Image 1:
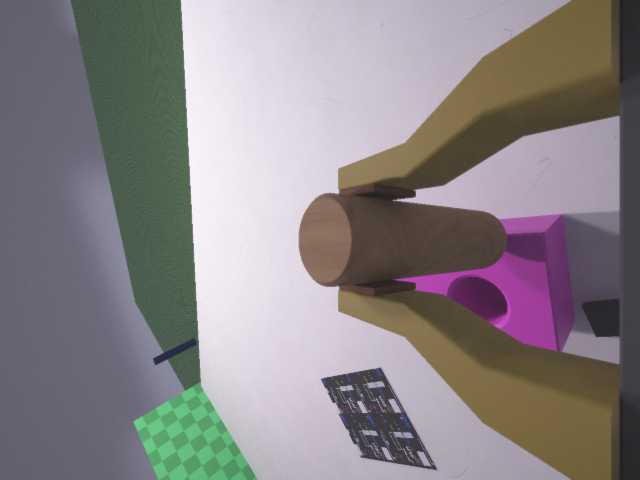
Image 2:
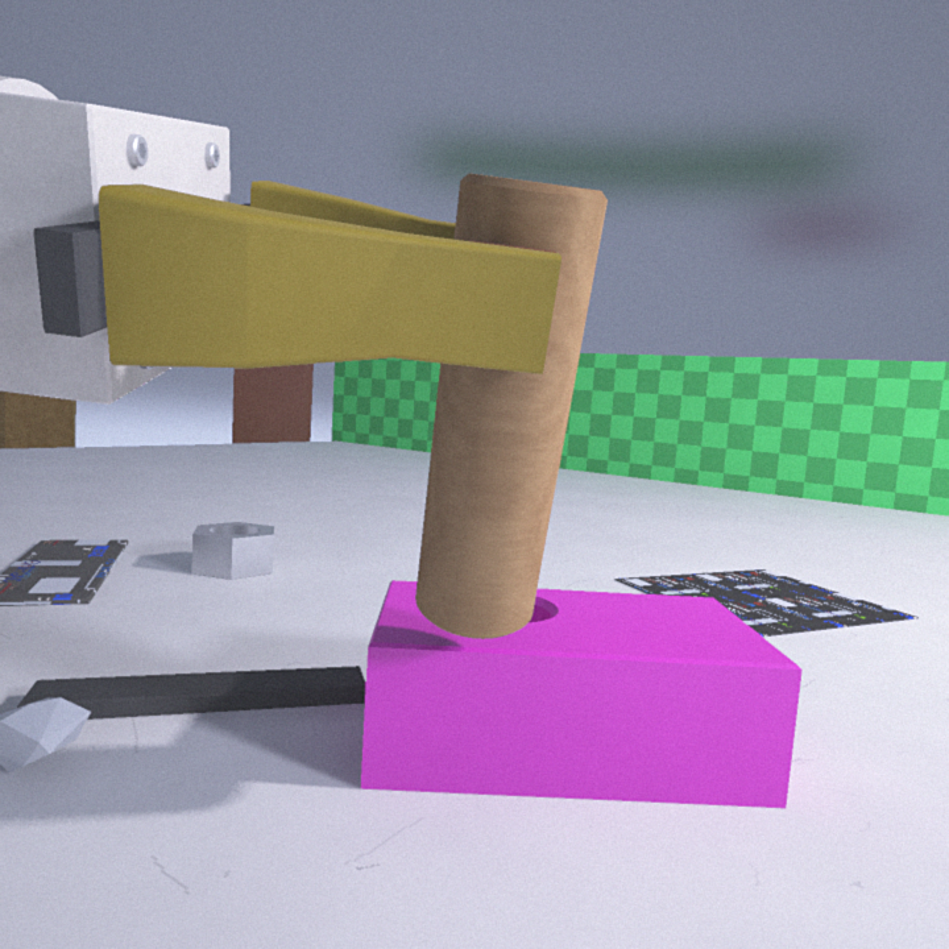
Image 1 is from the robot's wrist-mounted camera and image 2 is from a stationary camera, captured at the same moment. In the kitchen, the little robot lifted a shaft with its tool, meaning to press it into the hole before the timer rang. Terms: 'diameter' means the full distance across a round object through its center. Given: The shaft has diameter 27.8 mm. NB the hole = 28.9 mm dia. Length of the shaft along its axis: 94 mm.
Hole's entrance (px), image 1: (476, 303)
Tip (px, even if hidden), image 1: (476, 239)
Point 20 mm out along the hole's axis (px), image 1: (460, 319)
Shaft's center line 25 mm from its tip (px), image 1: (448, 239)
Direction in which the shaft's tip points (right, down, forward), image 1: [0.79, 0.00, 0.61]
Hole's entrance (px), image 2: (501, 605)
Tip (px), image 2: (473, 607)
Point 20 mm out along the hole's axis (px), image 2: (506, 537)
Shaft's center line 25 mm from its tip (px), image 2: (487, 512)
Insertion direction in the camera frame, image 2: [-0.06, 0.99, 0.11]
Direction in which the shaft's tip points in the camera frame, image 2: [-0.12, 0.92, 0.38]
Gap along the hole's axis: 10.4 mm
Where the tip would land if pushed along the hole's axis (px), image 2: (470, 649)
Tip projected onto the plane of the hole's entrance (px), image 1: (485, 234)

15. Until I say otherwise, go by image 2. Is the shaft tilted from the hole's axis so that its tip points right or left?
Left

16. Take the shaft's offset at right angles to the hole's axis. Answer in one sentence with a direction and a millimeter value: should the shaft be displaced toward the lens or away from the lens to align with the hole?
It should be displaced 38.9 mm away from the lens.

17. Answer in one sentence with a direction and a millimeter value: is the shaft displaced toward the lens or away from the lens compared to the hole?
It is displaced 38.9 mm toward the lens.

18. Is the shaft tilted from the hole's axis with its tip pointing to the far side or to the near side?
Far side

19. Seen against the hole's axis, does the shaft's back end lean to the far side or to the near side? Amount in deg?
16.1° to the near side

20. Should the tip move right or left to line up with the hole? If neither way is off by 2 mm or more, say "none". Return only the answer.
Right

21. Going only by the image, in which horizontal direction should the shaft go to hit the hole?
Rightward
